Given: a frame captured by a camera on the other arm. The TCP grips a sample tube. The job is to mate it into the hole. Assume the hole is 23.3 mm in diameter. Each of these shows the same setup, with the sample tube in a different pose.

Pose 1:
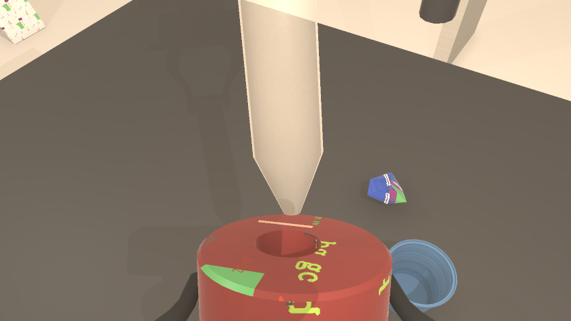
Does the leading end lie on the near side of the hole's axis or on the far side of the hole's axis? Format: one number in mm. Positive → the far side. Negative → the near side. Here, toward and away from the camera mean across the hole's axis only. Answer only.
-2

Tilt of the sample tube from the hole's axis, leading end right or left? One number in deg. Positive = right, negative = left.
5

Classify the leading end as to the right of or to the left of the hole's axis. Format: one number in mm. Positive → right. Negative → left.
1

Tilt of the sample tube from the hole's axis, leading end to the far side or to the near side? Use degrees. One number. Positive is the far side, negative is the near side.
3
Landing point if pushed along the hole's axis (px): (291, 244)
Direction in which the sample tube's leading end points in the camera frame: [0.08, 0.97, 0.25]

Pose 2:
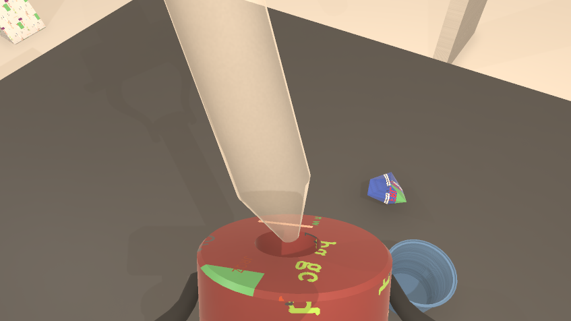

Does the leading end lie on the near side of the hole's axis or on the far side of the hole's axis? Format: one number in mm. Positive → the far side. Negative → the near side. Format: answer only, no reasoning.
-9

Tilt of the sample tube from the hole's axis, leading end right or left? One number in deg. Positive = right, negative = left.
15

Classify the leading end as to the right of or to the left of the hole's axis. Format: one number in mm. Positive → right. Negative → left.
1

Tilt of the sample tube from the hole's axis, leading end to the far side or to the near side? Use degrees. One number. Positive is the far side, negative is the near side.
15
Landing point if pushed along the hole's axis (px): (290, 253)
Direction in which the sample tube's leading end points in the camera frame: [0.27, 0.87, 0.41]

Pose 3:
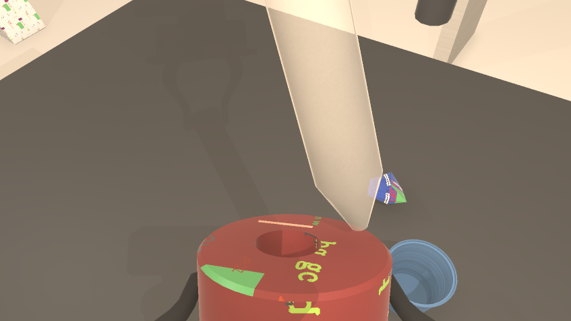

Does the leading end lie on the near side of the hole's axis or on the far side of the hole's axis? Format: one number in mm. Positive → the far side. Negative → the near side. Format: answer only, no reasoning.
7

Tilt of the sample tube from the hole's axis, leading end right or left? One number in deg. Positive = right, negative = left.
15

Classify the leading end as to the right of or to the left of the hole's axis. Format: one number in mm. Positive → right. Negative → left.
25

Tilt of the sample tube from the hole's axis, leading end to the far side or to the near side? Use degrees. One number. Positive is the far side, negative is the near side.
14
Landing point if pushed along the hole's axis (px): (358, 239)
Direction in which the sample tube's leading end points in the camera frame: [0.29, 0.88, 0.37]

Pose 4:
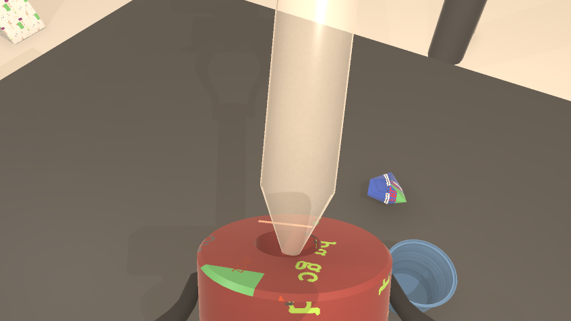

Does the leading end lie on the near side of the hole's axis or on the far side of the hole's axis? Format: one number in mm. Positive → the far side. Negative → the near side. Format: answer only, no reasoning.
-13

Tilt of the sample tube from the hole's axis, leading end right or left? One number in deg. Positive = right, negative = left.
-5

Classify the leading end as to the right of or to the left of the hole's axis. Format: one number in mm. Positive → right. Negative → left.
1

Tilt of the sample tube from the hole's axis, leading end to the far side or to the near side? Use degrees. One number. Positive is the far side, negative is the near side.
-4
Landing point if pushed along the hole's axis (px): (290, 259)
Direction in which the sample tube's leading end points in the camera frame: [-0.09, 0.99, 0.14]

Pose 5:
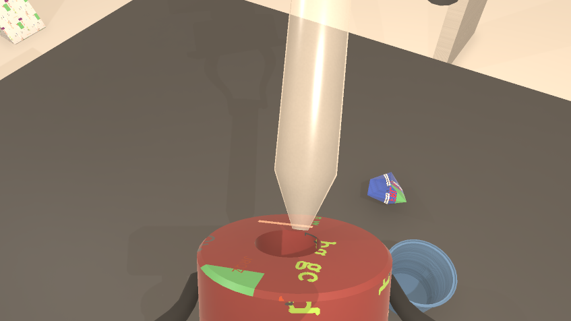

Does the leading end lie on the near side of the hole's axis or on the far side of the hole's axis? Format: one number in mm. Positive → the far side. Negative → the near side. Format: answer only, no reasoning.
4

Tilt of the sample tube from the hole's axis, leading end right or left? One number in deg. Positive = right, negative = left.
-4

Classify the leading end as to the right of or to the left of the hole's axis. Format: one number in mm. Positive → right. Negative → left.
4

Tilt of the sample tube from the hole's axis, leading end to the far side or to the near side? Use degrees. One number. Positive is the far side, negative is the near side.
-16
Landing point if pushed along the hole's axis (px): (300, 238)
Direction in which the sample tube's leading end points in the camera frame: [-0.10, 0.99, -0.08]

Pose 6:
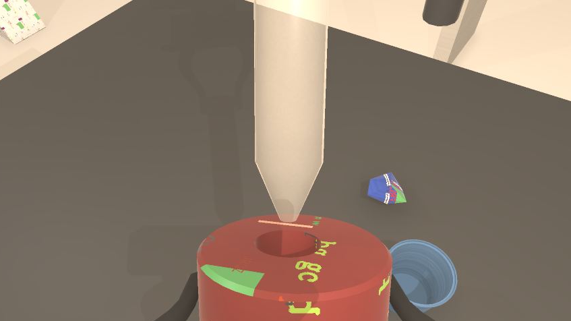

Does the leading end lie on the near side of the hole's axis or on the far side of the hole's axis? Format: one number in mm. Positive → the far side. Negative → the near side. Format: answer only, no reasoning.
0

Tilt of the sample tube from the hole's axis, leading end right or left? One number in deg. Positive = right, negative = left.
0

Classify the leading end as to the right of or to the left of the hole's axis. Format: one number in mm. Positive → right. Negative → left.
0

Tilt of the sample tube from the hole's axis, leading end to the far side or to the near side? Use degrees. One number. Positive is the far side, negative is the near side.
0
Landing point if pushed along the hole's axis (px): (287, 242)
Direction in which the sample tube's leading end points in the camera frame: [0.00, 0.98, 0.20]

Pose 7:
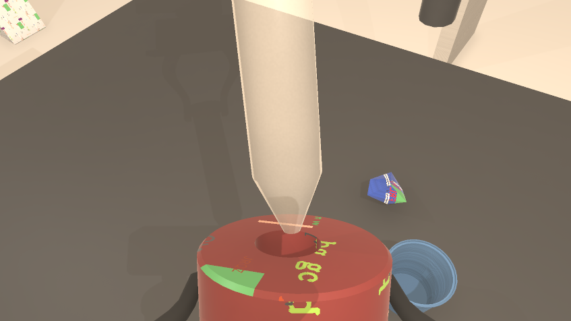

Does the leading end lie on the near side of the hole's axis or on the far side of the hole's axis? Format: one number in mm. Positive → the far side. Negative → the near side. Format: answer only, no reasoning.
-2

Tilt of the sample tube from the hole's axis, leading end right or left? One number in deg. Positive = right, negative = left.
5

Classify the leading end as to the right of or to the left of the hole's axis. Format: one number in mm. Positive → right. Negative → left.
1

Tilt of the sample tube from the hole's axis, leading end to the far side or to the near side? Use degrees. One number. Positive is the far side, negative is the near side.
5
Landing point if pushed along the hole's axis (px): (291, 245)
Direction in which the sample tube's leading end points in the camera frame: [0.10, 0.96, 0.27]

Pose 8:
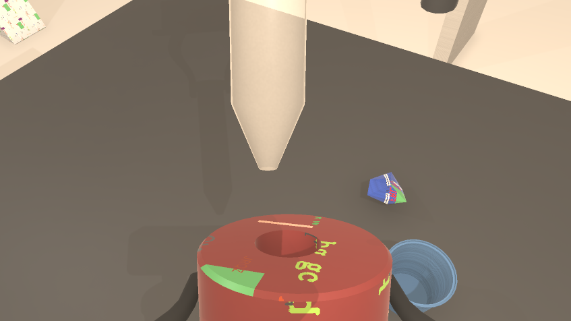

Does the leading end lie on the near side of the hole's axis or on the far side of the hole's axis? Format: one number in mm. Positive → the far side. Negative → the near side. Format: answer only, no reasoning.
-5

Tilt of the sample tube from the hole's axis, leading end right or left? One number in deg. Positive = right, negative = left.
0

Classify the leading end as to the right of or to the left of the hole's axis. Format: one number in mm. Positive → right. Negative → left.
-7

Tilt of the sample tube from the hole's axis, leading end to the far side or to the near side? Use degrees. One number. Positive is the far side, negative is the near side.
0
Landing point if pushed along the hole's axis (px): (267, 248)
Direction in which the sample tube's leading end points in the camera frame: [0.00, 0.98, 0.20]
